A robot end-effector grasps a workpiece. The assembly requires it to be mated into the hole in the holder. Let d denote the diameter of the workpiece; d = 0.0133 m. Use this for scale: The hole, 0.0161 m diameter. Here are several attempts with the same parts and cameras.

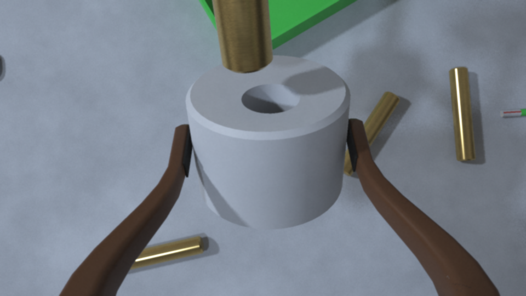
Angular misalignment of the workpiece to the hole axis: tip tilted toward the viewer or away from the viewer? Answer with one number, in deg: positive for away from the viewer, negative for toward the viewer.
0.4
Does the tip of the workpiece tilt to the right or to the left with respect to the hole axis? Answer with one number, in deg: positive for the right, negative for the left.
3.0
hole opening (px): (270,98)
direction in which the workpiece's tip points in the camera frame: [0.09, 0.80, 0.60]
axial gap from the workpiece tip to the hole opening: 11 mm

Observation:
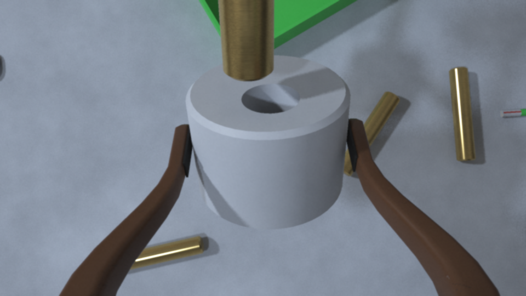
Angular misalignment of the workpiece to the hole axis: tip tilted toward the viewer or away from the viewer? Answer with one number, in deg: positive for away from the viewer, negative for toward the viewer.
-0.1
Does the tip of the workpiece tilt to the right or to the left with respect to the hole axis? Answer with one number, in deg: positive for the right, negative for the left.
-1.6
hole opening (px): (270,98)
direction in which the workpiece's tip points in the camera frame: [0.01, 0.81, 0.59]
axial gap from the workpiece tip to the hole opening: 9 mm

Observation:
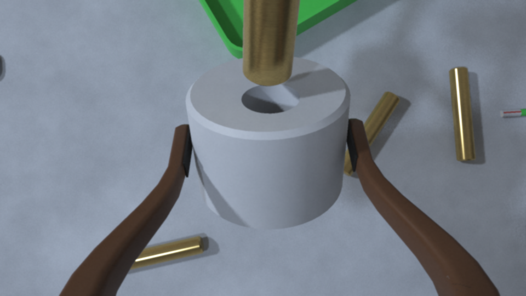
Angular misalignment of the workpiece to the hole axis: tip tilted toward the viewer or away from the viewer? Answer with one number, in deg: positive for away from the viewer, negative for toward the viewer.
10.1
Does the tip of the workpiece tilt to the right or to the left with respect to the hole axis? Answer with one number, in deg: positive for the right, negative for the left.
-4.6
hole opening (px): (270,98)
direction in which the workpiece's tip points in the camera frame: [-0.05, 0.69, 0.72]
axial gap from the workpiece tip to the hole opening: 7 mm

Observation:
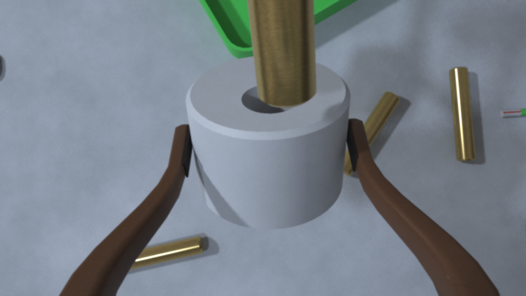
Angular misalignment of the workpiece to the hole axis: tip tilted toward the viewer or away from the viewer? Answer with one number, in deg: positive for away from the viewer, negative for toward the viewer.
-1.5
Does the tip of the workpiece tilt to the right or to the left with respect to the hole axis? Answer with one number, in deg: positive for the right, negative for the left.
3.4
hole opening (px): (270,98)
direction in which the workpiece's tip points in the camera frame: [0.09, 0.82, 0.57]
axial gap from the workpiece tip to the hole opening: 11 mm

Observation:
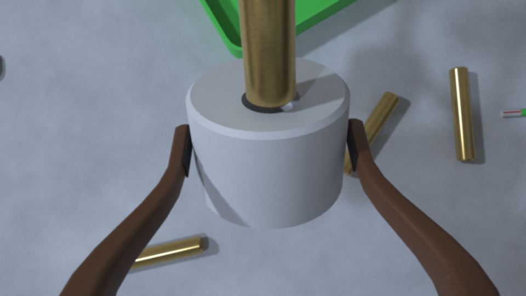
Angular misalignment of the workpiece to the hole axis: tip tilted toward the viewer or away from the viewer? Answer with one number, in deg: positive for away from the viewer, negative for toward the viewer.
0.3
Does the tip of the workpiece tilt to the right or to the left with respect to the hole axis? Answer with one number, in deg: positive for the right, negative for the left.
0.9
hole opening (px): (270,98)
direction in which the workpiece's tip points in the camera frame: [0.05, 0.80, 0.60]
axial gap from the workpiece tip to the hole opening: 2 mm

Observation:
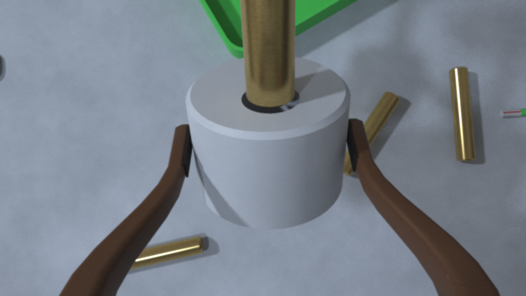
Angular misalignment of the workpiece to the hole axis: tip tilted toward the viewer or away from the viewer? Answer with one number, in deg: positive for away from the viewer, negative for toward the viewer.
0.0
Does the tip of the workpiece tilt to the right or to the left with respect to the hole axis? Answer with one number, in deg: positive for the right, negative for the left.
0.0
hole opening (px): (270,98)
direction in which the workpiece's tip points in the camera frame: [0.04, 0.80, 0.59]
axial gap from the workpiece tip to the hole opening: 0 mm

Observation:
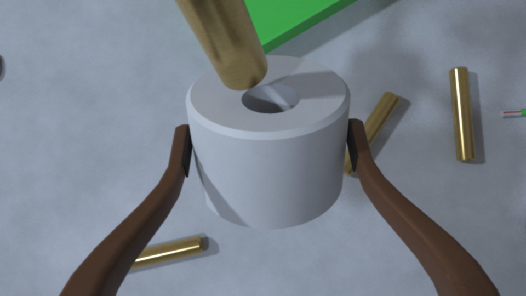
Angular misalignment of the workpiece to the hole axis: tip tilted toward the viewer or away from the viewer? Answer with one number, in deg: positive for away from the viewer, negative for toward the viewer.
29.0
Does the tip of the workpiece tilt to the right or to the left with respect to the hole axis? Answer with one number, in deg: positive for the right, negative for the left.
12.2
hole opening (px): (270,98)
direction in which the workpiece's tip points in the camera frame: [0.23, 0.40, 0.89]
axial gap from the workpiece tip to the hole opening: 8 mm

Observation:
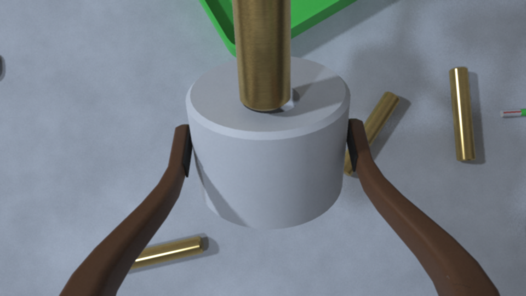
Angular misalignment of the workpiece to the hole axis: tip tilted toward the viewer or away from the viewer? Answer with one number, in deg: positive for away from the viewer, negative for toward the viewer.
0.0
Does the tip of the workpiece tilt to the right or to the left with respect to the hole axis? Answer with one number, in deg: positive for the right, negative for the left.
0.0
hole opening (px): (270,98)
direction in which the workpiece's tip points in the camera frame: [0.04, 0.80, 0.59]
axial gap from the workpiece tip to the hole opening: 3 mm
